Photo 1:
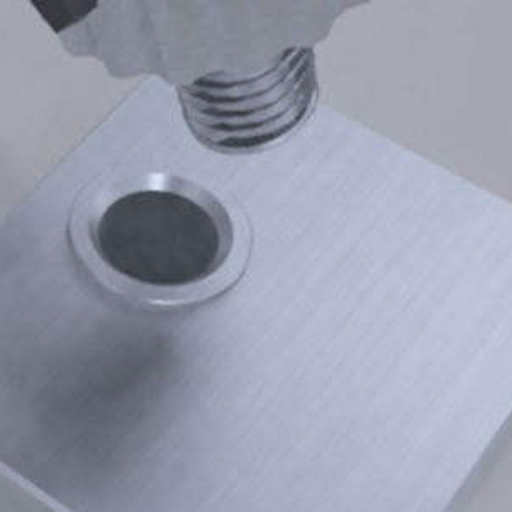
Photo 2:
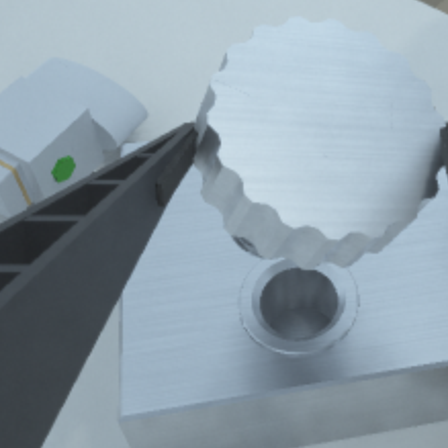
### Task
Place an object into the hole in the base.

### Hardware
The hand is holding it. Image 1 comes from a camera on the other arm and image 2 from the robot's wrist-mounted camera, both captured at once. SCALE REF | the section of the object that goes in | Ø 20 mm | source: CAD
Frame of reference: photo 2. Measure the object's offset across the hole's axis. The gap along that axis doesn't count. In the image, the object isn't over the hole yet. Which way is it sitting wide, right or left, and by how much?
Left, 6.9 mm
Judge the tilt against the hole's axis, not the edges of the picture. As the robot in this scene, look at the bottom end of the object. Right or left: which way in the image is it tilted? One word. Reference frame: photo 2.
left
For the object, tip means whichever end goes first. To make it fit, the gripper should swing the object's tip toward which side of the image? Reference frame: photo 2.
Right
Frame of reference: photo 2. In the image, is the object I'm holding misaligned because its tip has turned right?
No
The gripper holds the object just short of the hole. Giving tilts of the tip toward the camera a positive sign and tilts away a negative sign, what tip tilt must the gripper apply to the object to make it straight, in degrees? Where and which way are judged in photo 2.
+13°
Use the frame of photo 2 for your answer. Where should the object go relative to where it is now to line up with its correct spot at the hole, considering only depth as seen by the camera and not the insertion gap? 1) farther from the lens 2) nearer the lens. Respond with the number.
2
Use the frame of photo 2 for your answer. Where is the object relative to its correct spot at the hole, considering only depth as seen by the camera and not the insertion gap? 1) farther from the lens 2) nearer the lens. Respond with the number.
1
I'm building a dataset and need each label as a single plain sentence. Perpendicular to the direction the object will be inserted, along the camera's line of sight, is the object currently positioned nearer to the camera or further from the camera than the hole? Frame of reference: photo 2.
It is positioned further from the camera.
